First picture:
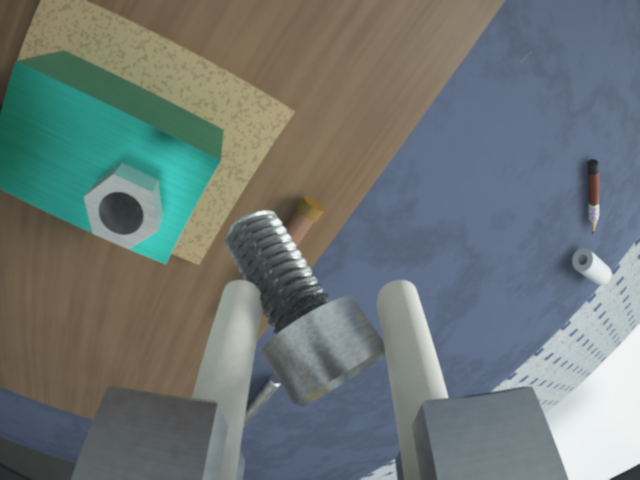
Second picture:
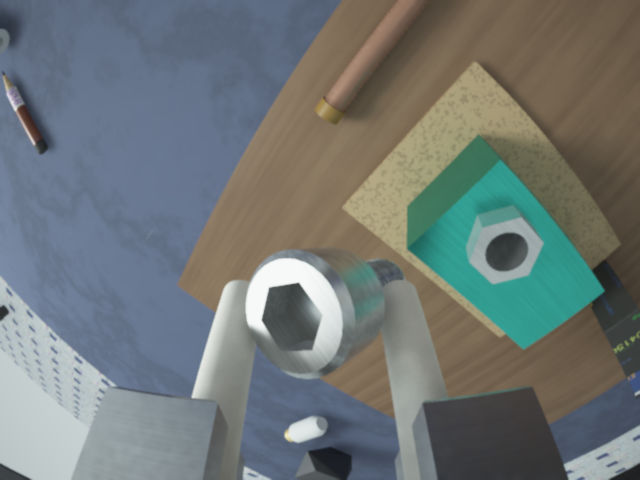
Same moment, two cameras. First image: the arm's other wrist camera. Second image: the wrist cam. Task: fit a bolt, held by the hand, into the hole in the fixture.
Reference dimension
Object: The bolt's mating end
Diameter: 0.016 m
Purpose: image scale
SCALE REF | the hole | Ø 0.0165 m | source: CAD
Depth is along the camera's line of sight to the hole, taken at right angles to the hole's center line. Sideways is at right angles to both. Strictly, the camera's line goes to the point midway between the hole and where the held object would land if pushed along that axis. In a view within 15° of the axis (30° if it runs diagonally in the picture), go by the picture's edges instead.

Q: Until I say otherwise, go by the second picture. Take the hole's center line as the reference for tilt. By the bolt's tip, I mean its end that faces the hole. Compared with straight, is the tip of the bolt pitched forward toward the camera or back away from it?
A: The tip is pitched back away from the camera.
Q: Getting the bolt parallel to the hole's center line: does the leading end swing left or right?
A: Left
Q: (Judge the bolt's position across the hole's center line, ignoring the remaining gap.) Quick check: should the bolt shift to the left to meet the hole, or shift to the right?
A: It should shift to the right.
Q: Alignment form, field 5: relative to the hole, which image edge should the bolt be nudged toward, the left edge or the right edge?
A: Right edge
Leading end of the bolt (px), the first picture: (250, 228)
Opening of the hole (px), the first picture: (120, 214)
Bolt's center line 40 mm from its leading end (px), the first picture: (332, 363)
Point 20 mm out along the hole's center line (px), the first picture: (104, 248)
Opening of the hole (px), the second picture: (507, 252)
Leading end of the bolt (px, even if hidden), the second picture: (381, 284)
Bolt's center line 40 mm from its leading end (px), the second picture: (305, 312)
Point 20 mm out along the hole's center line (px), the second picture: (520, 287)
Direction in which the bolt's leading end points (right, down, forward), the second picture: [0.52, -0.02, 0.85]
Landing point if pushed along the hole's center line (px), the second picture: (387, 243)
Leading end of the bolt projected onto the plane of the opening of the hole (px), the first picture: (246, 189)
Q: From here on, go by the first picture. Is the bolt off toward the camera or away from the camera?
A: toward the camera
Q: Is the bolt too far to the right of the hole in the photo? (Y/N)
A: Y
